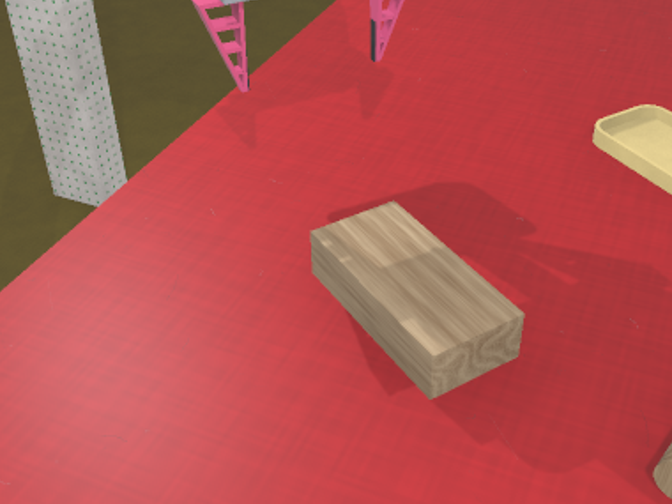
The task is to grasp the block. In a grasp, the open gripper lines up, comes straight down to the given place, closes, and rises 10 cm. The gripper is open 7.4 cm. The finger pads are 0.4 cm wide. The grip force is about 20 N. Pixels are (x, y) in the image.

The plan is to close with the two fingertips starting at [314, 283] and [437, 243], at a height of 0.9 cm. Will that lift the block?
Yes.
